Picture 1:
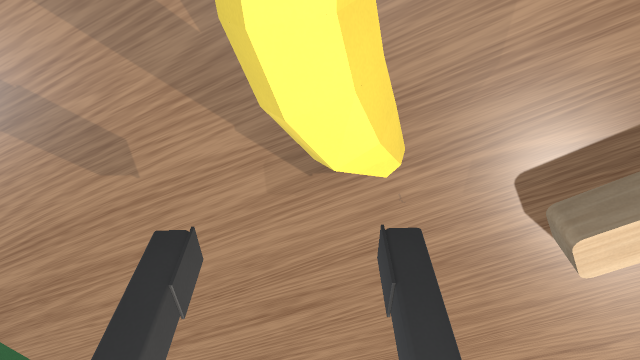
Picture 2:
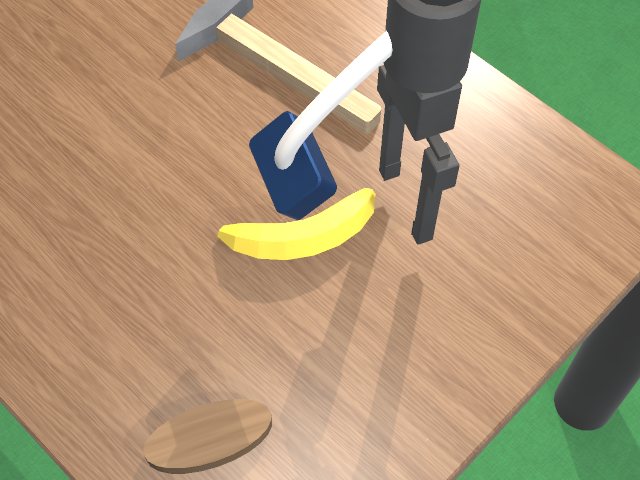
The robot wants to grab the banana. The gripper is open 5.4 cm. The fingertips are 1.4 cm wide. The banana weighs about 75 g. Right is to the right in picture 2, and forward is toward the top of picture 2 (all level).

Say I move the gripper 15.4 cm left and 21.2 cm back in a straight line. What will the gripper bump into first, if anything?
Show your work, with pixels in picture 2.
Path of the gripper's tip: (405, 204) to (198, 460)
Height above the table: 2.1 cm to 2.1 cm
After 2.2 cm, a finger hits the banana at (368, 199).
Answer: The banana
